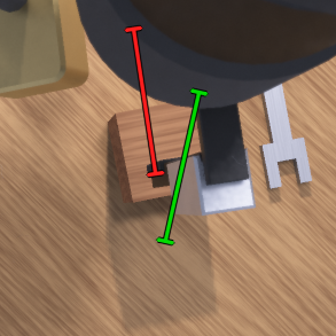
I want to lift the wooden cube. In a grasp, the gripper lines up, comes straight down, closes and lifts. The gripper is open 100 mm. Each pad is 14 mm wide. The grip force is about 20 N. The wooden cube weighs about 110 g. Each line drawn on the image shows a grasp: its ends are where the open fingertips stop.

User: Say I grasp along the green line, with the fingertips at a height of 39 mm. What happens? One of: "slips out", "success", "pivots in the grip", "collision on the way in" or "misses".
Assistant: success
